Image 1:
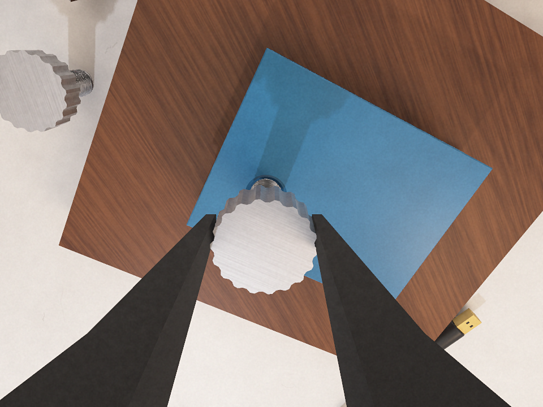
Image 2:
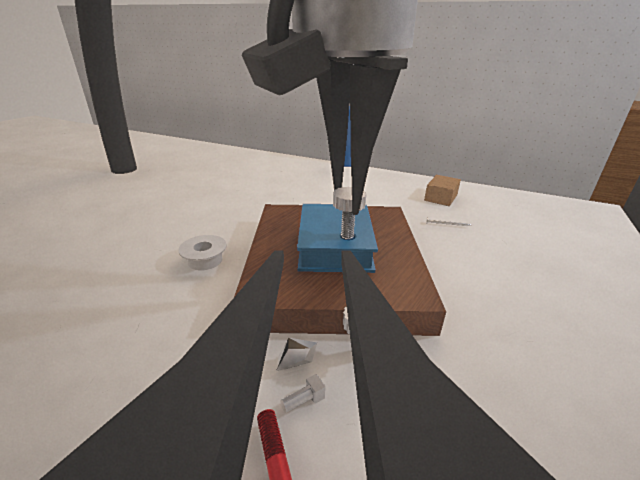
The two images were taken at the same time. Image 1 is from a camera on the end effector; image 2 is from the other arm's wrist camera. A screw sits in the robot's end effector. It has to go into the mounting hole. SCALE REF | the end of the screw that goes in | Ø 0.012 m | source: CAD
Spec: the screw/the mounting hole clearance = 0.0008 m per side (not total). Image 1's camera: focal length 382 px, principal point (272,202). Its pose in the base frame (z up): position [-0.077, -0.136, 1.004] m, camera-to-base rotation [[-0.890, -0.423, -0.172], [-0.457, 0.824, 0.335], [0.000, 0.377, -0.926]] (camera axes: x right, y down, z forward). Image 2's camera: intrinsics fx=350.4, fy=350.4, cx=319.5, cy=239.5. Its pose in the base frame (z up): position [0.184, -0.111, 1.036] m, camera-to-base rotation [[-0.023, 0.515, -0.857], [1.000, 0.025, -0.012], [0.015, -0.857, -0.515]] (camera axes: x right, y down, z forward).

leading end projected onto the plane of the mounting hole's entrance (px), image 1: (265,192)
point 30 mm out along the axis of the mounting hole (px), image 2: (349,206)
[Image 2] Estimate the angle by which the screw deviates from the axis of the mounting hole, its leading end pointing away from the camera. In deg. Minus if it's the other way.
0
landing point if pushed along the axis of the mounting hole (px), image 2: (347,236)
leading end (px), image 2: (347,235)
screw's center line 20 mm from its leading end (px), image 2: (348,216)
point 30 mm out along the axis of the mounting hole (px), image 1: (264,230)
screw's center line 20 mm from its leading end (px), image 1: (265,214)
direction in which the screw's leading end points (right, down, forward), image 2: [-0.01, 0.86, 0.51]
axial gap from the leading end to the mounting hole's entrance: 0.2 mm
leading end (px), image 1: (265,193)
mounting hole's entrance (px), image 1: (265,194)
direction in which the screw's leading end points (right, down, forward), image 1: [-0.01, -0.37, 0.93]
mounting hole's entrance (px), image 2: (348,235)
